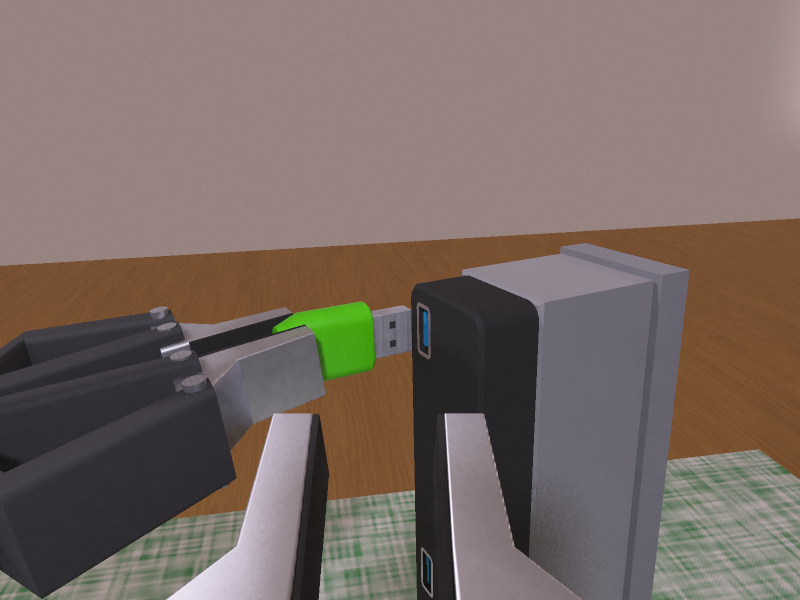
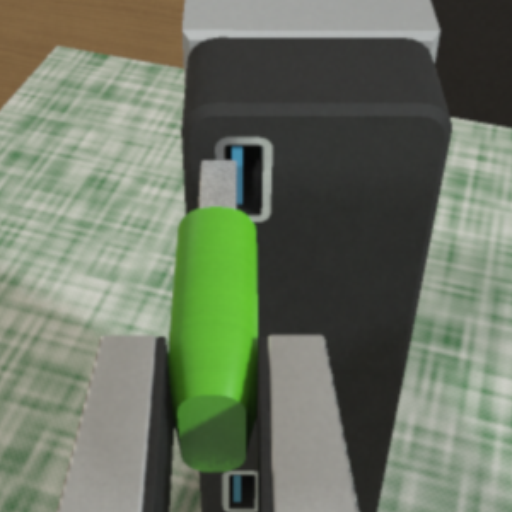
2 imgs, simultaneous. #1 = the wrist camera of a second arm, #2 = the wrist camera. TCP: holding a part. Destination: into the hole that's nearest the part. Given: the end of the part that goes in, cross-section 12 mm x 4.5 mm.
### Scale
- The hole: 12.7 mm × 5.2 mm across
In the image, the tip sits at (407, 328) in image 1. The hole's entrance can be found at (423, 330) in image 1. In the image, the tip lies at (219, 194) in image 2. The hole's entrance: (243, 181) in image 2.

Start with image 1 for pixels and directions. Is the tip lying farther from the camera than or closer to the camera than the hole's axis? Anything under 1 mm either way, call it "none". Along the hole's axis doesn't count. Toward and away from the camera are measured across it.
Farther
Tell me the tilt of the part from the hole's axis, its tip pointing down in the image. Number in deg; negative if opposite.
0
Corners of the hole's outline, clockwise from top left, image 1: (418, 305), (428, 311), (428, 355), (419, 349)
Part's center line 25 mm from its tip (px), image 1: (320, 345)
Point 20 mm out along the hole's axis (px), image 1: (355, 344)
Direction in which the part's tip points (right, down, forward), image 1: [0.89, -0.16, 0.43]
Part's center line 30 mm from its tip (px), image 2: (214, 383)
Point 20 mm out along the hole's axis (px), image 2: (243, 292)
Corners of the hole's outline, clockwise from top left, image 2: (223, 144), (263, 144), (262, 215), (224, 215)
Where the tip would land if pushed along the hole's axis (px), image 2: (220, 178)
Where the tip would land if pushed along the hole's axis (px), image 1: (418, 326)
